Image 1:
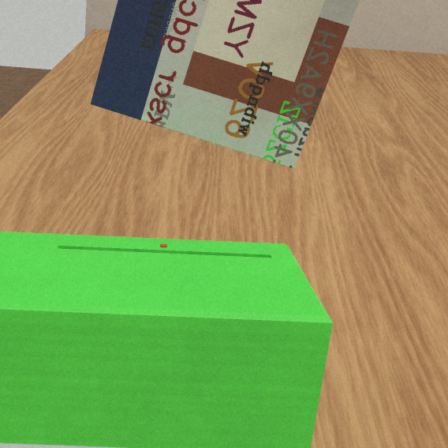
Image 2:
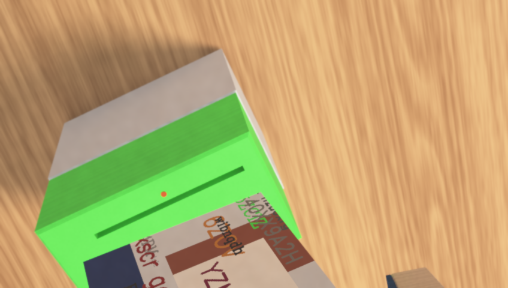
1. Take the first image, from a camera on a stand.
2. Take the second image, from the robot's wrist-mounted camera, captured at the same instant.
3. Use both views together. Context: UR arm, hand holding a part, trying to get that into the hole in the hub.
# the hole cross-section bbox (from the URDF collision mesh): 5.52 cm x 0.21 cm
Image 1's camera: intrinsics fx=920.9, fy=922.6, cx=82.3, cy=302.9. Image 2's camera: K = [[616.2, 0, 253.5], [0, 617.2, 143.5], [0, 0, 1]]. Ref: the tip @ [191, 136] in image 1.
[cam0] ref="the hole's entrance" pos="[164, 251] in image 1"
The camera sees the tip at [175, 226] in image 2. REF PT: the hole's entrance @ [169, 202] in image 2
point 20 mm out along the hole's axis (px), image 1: [171, 176]
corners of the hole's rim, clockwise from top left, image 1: [59, 245], [269, 254], [270, 257], [59, 248]
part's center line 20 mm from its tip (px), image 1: [216, 59]
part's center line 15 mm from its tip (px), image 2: [189, 255]
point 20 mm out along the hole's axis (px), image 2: [171, 236]
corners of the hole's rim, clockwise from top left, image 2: [94, 234], [241, 165], [244, 170], [97, 238]
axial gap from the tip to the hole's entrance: 29 mm
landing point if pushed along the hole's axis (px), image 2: [171, 178]
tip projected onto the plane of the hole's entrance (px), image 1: [181, 241]

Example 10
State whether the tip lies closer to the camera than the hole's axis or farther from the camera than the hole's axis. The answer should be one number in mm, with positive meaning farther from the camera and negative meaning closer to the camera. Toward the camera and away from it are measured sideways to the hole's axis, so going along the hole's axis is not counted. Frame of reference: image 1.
8

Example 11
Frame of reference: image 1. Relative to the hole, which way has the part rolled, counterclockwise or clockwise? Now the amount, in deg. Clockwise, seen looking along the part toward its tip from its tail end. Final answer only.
12 deg clockwise

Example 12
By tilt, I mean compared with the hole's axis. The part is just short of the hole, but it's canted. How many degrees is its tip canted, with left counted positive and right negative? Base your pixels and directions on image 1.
+12°

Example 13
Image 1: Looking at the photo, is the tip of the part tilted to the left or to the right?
To the left.

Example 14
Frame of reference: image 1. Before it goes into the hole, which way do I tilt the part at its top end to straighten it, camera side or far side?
Far side
